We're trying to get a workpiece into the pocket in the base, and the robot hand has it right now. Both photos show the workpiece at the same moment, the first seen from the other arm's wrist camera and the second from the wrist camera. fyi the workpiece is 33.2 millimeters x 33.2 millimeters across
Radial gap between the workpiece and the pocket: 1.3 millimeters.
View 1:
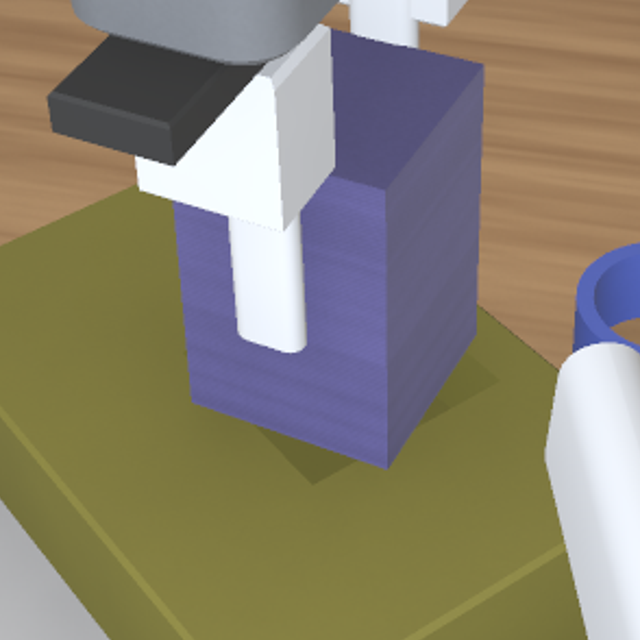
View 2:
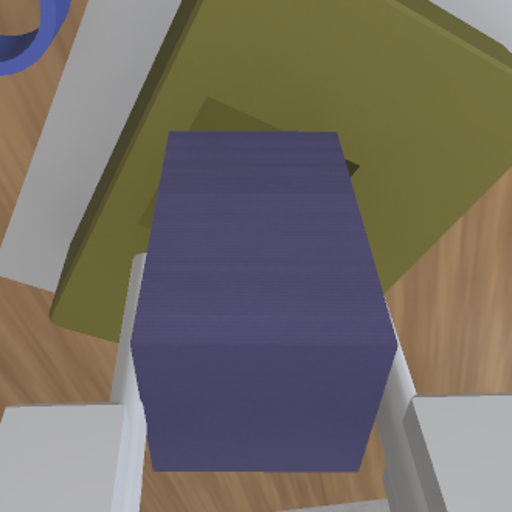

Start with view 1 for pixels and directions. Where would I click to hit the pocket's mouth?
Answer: [338, 366]
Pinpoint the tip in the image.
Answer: [336, 368]
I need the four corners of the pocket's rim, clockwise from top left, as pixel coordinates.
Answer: [182, 352], [360, 262], [500, 380], [312, 485]
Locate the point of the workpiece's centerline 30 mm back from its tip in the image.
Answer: [331, 215]
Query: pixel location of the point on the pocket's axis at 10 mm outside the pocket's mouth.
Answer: [336, 319]
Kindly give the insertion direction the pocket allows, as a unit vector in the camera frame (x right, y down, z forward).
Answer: [0.08, 0.79, 0.61]
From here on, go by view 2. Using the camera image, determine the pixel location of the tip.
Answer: [250, 197]
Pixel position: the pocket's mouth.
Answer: [244, 196]
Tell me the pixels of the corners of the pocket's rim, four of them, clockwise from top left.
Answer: [207, 95], [360, 165], [274, 273], [137, 224]
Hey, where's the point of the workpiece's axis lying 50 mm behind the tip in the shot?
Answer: [259, 410]
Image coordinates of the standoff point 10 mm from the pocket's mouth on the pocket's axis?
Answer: [247, 226]
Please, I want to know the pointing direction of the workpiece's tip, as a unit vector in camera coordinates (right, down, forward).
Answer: [0.00, -0.62, 0.78]
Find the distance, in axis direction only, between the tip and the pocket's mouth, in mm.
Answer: 0.8 mm
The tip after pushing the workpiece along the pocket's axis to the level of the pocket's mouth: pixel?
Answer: [250, 195]
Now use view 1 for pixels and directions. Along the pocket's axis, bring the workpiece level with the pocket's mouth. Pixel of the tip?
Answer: [336, 371]
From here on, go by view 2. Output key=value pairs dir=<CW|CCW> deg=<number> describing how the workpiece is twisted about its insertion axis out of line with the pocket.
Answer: dir=CCW deg=27
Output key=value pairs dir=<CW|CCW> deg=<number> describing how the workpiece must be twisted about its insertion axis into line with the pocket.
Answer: dir=CW deg=27
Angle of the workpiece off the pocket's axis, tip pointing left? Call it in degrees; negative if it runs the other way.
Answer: -2
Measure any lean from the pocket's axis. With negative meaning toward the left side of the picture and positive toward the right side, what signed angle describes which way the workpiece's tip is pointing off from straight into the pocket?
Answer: +2°
